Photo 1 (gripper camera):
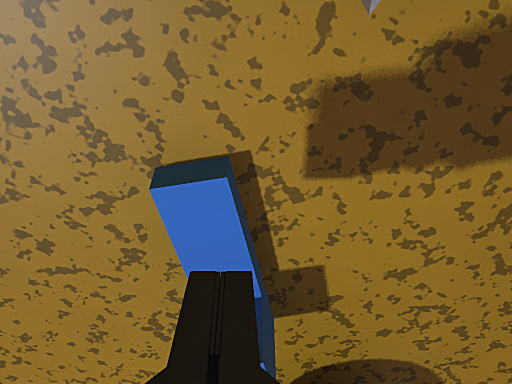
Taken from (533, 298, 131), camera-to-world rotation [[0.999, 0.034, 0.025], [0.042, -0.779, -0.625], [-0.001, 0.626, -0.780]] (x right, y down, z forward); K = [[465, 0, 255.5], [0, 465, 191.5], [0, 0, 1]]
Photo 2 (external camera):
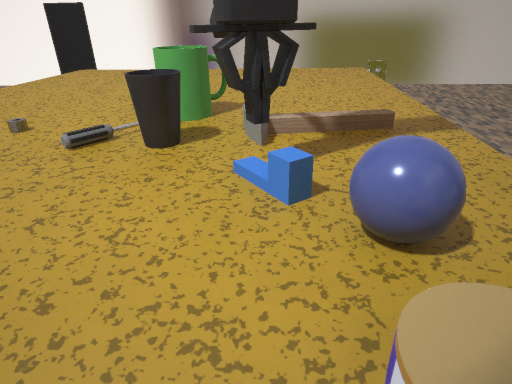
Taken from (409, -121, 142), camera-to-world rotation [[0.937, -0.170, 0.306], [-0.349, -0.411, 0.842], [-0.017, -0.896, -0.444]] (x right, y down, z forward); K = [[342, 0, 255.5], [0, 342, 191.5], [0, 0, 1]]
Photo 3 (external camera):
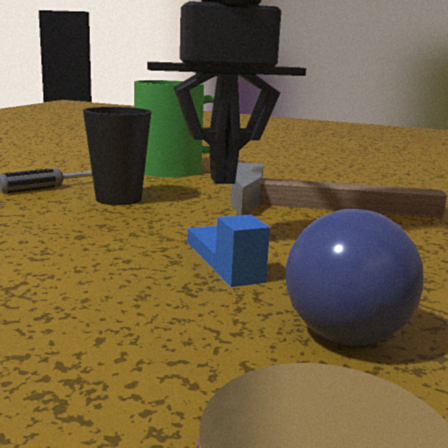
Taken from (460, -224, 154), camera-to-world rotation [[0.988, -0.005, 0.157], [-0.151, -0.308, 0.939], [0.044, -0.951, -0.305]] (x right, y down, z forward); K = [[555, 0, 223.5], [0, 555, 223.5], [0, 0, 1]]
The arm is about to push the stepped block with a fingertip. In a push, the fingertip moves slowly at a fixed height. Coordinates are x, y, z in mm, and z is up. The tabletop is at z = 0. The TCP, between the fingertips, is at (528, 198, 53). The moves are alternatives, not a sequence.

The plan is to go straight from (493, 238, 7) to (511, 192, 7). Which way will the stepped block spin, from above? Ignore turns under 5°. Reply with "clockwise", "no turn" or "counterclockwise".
no turn

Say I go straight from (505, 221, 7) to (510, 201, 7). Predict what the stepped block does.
It slides along with almost no turn.
